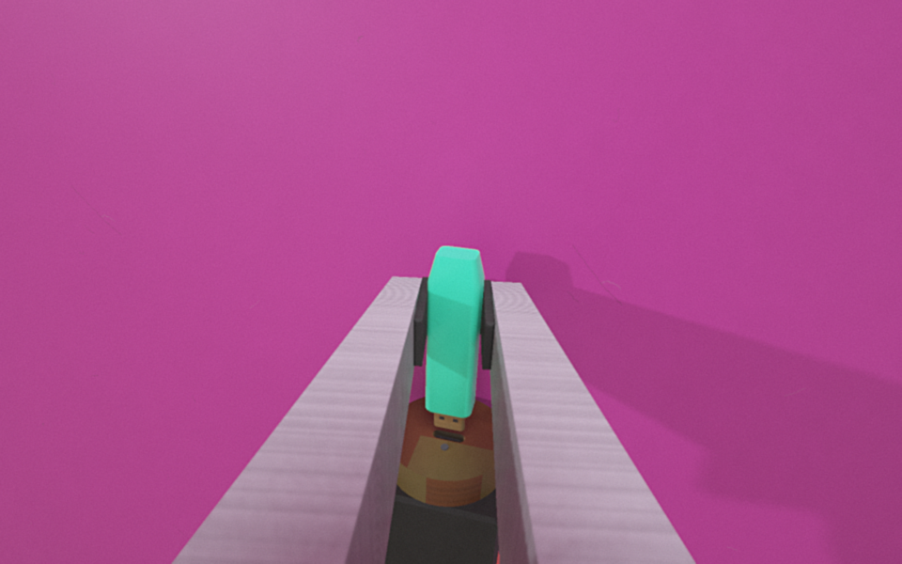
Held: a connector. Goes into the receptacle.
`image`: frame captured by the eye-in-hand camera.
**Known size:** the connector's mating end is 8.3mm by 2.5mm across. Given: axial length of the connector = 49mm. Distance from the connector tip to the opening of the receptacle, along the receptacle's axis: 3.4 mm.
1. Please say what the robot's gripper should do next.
It's lined up and straight, so slide it straight in.

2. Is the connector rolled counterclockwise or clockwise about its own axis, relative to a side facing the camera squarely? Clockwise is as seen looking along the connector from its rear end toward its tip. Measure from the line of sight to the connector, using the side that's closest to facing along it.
Clockwise

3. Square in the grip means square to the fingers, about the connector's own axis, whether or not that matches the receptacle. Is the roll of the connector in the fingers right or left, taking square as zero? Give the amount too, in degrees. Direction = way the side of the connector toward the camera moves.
Left, 12°

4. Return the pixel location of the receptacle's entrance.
x=448, y=436

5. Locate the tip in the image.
x=449, y=426

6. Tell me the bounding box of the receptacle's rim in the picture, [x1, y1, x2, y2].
[432, 430, 464, 442]

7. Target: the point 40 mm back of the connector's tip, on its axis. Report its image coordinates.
x=456, y=289

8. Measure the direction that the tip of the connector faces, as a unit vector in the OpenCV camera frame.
[-0.04, 0.90, 0.42]

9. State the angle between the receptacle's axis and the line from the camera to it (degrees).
47°

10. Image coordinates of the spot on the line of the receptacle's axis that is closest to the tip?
x=449, y=426

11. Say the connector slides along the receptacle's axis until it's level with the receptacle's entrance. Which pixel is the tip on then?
x=448, y=436
